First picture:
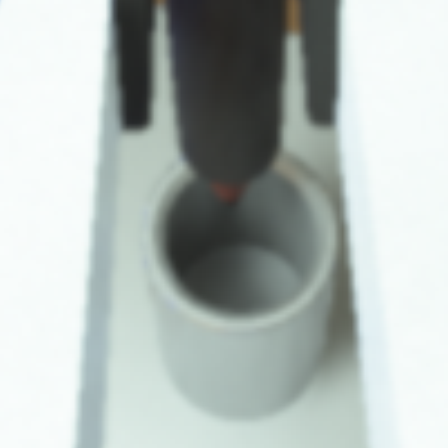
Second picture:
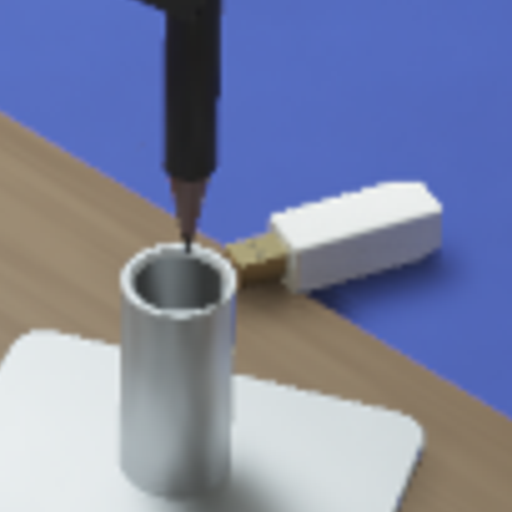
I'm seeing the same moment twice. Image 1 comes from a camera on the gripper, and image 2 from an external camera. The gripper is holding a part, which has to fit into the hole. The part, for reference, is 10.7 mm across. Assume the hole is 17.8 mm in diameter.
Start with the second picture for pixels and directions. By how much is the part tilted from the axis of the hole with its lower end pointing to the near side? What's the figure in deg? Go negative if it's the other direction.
0
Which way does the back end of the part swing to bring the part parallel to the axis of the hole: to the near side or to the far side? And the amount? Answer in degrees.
0 deg
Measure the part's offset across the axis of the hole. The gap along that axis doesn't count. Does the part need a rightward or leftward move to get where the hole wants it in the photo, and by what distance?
Leftward, 1.5 mm
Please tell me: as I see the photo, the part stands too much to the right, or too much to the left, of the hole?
Too much to the right
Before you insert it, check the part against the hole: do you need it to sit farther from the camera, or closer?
Closer
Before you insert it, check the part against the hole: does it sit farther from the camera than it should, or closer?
Farther
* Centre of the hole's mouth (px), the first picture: (240, 232)
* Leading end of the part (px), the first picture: (231, 202)
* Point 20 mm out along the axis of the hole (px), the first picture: (239, 172)
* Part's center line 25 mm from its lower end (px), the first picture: (229, 119)
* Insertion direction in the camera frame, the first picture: [0.01, 0.52, 0.85]
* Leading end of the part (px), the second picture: (187, 251)
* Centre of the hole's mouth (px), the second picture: (179, 279)
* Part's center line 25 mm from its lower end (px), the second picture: (190, 146)
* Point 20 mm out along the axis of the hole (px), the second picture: (181, 196)
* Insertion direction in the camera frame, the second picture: [-0.03, 0.87, 0.49]
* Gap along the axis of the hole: 6.3 mm
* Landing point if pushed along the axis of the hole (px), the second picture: (186, 276)
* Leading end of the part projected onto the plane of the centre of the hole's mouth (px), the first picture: (231, 219)
